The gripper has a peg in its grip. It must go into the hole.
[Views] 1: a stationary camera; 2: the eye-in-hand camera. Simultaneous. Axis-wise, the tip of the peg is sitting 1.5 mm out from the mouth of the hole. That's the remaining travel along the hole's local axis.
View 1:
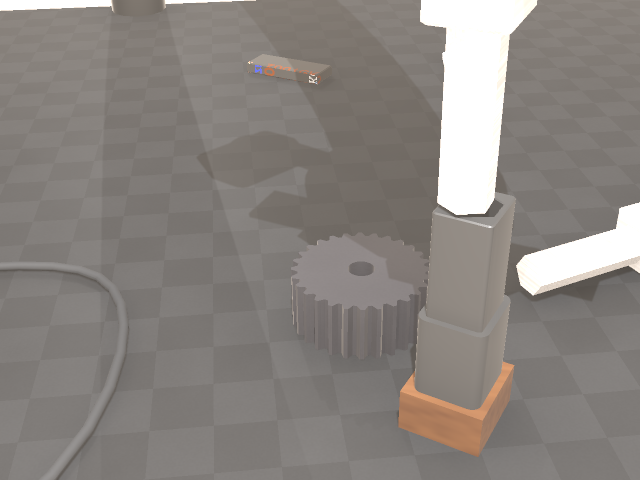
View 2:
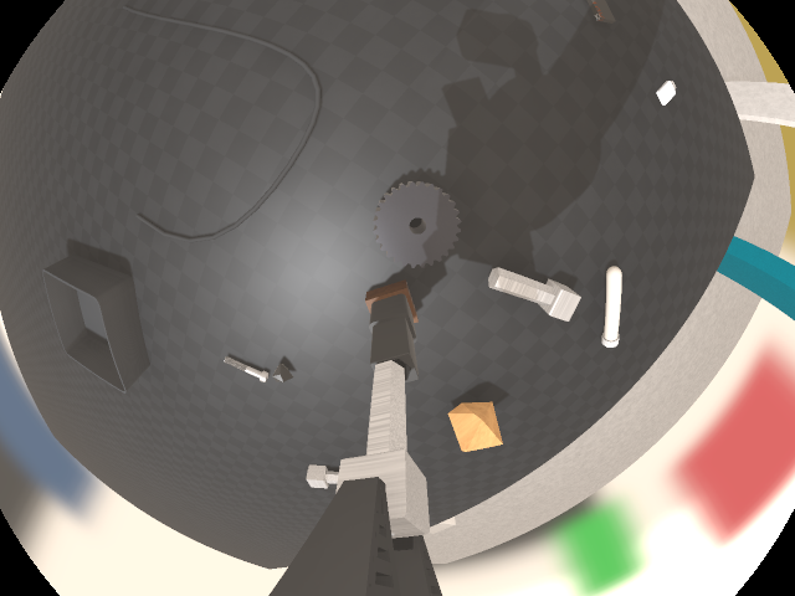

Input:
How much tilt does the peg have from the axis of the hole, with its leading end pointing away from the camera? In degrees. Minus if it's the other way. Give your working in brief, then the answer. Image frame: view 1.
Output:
Leading end at (465, 201)
30 mm back along its center line: (473, 93)
If it were straight, that would be at (475, 92)
The difference has a component of 1.6 px towards the camera
At about 1.52 px/mm, that's 1.6 / 1.52 = 1.1 mm
Its back end leans asin(1.1 / 30) = 2° that way, so its leading end points away from the camera
Answer: 2
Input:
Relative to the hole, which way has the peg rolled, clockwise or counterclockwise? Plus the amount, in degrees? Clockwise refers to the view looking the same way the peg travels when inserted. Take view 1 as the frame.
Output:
counterclockwise, 3°
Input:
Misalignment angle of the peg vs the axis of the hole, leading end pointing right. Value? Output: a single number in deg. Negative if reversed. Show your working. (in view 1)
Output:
Leading end at (465, 201)
30 mm back along its center line: (473, 93)
If it were straight, that would be at (475, 92)
The difference has a component of 1.6 px left
At about 4.21 px/mm, that's 1.6 / 4.21 = 0.4 mm
Its back end leans asin(0.4 / 30) = 1° that way, so its leading end points right
Answer: 1
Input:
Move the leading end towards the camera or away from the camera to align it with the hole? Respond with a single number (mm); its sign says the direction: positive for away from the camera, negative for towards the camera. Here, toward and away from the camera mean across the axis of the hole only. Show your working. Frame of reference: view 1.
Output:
View 1: leading end at (465, 201), hole at (474, 203)
View 2: leading end at (388, 372), hole at (395, 372)
Let g be the gap along the axis, d the offset away from view 1's camera, and s the offset to the right in view 1
s ≈ -2.4 mm
In view 1 it looks 0.5 mm out along the axis: 0.88 g + 0.47 d = 0.5
In view 2 it looks -2.8 mm across the axis (right is positive): 0.82 d + 0.57 s = -2.8
Solving: g = 1.5 mm, d = -1.7 mm
Answer: 1.7
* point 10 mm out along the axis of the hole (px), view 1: (478, 169)
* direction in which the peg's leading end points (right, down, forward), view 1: [0.03, 0.84, 0.54]
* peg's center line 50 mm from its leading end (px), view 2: (385, 471)
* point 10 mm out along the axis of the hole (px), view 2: (395, 387)
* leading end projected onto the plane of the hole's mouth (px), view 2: (388, 370)
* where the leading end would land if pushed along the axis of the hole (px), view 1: (465, 206)
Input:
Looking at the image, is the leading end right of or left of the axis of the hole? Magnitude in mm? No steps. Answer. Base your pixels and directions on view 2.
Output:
left, 2.8 mm
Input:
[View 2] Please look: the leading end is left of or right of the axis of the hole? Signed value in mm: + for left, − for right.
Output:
2.8
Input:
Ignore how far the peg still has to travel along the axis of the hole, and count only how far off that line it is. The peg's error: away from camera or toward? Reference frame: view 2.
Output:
Toward the camera.
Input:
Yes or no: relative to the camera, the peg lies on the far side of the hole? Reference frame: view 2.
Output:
No
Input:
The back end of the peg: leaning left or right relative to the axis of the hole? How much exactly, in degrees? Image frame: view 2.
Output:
left, 2°
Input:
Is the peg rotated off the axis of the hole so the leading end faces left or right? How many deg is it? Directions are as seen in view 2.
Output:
right, 2°
